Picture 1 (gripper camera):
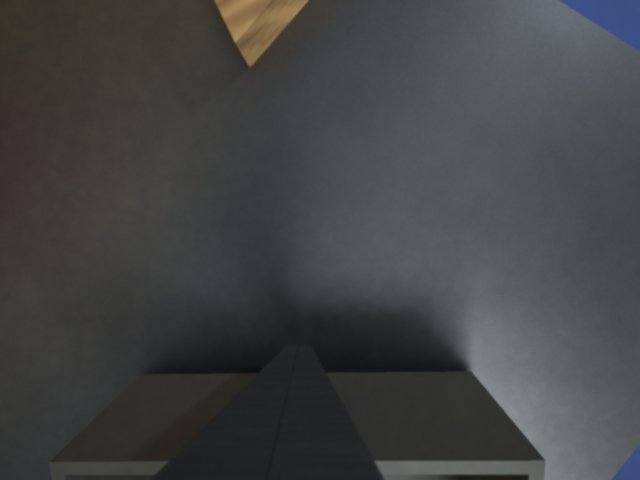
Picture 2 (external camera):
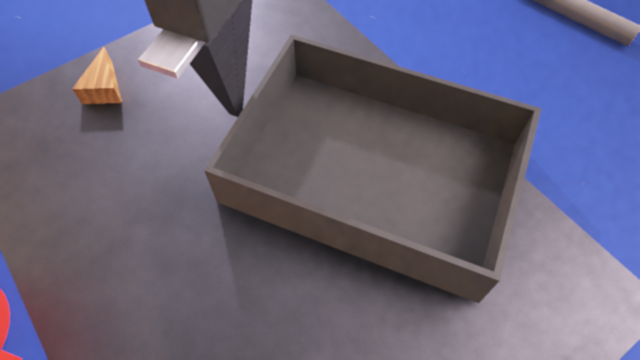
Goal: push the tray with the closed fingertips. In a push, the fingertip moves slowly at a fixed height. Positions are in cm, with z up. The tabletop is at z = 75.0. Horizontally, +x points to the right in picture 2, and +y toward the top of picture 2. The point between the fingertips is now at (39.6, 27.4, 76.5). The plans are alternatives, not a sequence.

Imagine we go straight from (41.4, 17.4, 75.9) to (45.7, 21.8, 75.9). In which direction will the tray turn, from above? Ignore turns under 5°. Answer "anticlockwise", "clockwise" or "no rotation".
clockwise

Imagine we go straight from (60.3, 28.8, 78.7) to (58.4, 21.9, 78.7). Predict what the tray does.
It slides, and turns clockwise by about 20° (seen from above).

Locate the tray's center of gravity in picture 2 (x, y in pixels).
(375, 162)

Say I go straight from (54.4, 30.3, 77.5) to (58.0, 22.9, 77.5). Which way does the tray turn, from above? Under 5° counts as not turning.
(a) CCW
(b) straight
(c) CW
c

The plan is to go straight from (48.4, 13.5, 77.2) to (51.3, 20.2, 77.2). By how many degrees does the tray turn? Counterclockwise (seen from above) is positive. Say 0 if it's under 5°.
12

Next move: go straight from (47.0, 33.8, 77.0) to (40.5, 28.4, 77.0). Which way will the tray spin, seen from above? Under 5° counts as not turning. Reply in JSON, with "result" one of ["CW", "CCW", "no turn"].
{"result": "CCW"}

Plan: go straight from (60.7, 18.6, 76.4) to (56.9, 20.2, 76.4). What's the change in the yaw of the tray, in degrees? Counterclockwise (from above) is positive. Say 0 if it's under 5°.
0

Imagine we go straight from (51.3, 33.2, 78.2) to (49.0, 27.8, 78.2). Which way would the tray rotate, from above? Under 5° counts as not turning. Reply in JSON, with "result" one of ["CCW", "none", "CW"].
{"result": "CCW"}

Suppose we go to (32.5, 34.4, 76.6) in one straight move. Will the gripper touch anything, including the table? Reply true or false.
false

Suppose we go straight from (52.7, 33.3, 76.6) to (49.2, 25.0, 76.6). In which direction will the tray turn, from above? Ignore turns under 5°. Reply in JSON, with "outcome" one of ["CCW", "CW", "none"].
{"outcome": "CCW"}

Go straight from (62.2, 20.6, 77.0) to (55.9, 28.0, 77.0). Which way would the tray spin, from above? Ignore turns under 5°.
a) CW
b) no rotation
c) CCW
c

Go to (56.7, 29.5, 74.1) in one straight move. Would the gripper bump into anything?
Yes

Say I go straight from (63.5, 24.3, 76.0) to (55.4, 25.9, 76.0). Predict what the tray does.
It slides, and turns counterclockwise by about 10° (seen from above).
